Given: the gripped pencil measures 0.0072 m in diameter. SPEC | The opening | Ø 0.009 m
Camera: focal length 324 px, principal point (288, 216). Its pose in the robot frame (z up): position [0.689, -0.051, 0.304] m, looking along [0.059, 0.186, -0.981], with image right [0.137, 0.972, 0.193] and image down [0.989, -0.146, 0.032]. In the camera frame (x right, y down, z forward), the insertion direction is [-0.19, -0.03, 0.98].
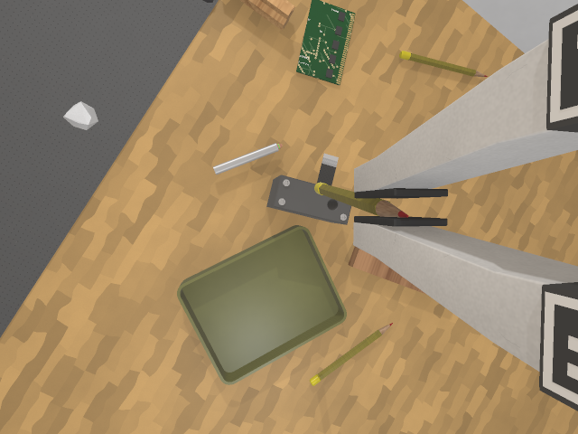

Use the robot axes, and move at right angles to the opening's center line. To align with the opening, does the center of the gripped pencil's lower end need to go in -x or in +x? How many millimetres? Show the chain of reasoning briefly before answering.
Move down in the image ≈ 12.6 mm, along [1.00, -0.05, 0.00]
Move away from the camera ≈ 29.6 mm, along [0.05, 1.00, 0.00]
x: 12.6 × 1.0 + 29.6 × 0.05 = 14.1 mm
Answer: +x, 14.1 mm
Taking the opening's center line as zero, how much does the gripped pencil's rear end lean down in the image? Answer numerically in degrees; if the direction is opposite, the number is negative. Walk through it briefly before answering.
Leading end at (319, 188)
50 mm back along its center line: (349, 197)
If it were straight, that would be at (349, 182)
The difference has a component of 15.2 px down in the image
At about 2.13 px/mm, that's 15.2 / 2.13 = 7.1 mm
Its rear end leans asin(7.1 / 50) = 8° that way, so its leading end points up in the image
Answer: 8
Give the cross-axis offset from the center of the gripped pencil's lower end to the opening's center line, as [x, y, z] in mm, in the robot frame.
[14.1, 28.9, 0.0]
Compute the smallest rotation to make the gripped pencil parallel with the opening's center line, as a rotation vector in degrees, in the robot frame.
[-1, -8, 0]
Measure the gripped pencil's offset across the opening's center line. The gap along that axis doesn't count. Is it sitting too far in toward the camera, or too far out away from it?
Too far in toward the camera
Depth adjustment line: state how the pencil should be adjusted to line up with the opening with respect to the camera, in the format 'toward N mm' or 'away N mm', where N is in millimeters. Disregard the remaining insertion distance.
away 29.6 mm
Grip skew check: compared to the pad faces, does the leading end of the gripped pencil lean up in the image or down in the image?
Up
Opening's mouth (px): (332, 204)
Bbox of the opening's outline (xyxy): [327, 199, 338, 210]
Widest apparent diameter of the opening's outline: 11 px
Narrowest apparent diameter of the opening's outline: 10 px
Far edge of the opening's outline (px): (338, 204)
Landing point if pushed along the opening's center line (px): (297, 192)
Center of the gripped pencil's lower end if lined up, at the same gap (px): (365, 204)
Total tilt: 8 degrees
